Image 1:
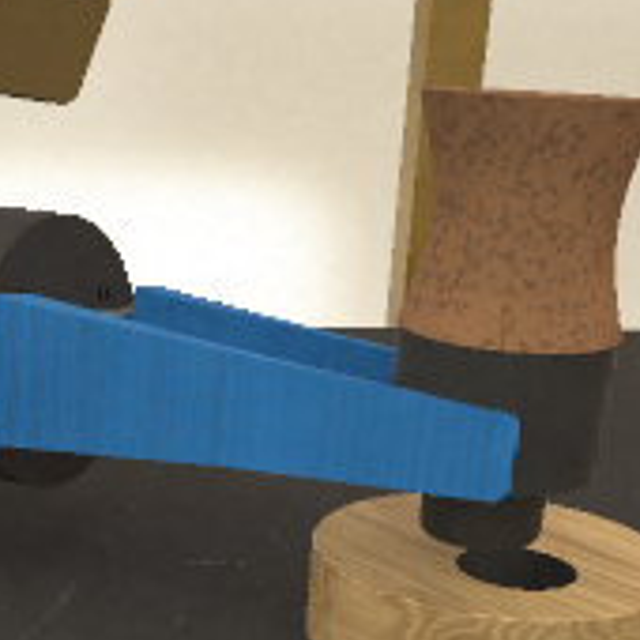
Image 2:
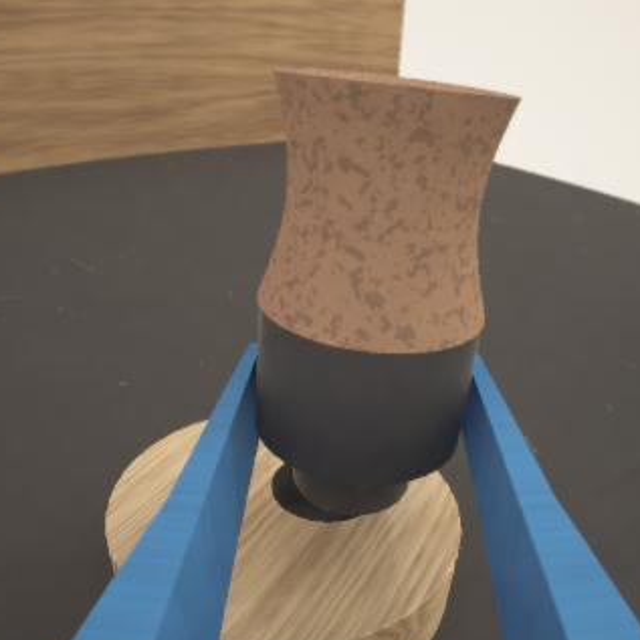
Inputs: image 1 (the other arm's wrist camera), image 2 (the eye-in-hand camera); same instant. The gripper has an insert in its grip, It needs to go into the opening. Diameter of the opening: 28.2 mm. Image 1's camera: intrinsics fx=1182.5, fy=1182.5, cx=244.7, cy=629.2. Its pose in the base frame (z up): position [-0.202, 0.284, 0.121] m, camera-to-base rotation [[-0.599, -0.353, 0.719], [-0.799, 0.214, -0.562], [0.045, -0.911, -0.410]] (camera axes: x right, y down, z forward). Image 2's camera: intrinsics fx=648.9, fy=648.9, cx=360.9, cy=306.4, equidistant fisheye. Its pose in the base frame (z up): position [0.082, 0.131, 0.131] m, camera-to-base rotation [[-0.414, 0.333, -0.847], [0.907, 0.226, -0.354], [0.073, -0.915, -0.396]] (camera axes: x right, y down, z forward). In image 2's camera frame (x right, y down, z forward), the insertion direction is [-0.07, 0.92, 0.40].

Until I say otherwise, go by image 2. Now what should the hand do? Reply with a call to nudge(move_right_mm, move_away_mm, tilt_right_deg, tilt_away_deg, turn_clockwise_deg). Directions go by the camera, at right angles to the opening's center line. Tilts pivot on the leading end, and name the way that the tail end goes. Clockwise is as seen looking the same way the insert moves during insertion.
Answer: nudge(-6.1, 8.3, -2, -1, 0)
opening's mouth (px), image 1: (516, 567)
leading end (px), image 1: (478, 529)
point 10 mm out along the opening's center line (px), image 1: (522, 527)
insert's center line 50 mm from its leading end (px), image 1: (510, 308)
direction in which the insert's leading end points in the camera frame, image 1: [-0.05, 0.90, 0.44]
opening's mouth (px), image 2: (325, 485)
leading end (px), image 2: (350, 479)
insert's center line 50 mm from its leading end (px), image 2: (373, 283)
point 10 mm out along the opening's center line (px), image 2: (327, 455)
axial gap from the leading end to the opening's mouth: 9.3 mm
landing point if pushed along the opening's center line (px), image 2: (348, 508)
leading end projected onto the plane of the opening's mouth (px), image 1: (473, 567)
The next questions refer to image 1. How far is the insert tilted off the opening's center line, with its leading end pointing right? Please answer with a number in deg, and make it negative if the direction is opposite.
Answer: -1
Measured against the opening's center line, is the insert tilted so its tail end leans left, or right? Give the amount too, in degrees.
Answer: right, 1°
